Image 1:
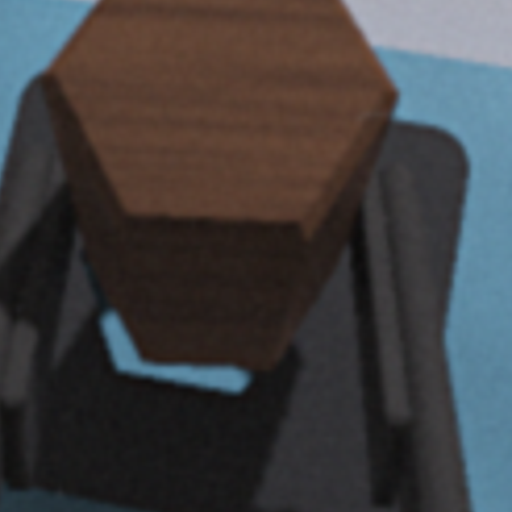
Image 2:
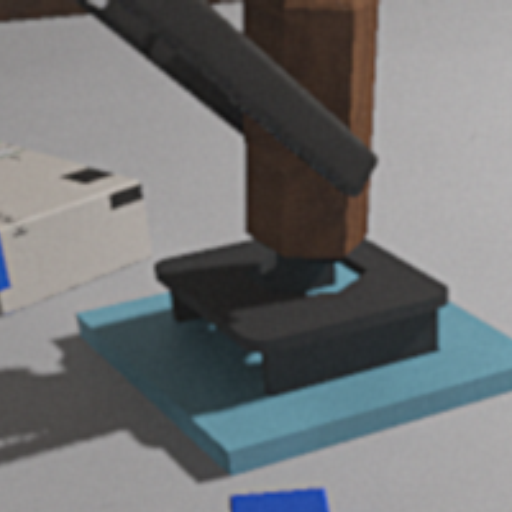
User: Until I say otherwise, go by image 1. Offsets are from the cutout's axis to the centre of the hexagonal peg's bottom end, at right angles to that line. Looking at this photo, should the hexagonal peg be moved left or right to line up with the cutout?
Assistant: It should be moved left.
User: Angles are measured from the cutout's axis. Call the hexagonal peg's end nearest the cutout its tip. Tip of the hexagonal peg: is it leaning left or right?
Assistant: Left.
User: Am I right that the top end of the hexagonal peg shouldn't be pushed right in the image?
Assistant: Yes
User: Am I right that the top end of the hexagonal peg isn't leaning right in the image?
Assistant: No
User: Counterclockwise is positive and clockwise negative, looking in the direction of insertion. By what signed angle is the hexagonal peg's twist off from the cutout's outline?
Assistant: +9°
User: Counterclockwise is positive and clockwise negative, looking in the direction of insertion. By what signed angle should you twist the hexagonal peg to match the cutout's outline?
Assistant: -9°
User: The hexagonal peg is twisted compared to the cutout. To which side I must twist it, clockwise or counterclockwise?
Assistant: Clockwise
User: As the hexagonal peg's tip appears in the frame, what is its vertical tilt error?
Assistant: Tip tilted down
